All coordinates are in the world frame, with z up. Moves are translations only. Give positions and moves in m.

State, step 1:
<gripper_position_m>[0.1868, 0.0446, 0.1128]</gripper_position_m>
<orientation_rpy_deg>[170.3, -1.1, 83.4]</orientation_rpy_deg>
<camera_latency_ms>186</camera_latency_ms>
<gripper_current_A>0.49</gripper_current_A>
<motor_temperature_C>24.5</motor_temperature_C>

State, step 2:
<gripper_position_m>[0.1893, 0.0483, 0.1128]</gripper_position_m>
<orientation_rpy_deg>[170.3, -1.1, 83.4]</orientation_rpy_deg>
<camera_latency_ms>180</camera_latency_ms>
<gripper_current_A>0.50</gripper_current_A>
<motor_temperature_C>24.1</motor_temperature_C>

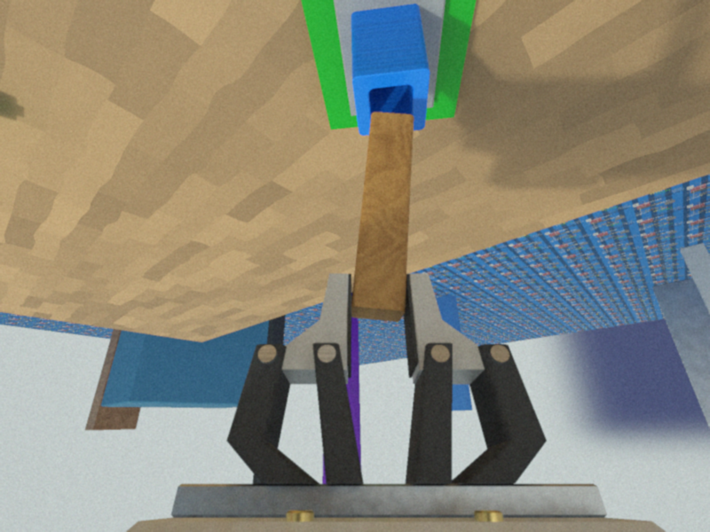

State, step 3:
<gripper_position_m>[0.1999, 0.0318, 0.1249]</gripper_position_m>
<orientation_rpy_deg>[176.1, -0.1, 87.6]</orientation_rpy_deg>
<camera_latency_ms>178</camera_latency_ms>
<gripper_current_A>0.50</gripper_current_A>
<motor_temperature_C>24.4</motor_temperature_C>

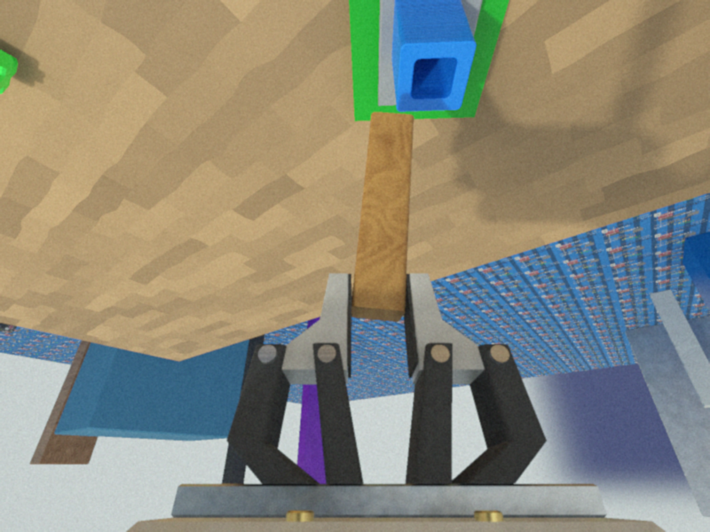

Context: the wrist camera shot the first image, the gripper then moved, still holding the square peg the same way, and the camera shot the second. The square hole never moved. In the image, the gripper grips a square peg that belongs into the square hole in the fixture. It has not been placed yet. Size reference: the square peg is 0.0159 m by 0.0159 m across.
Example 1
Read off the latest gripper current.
0.50 A
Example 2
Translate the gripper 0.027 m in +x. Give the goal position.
[0.2269, 0.0318, 0.1249]
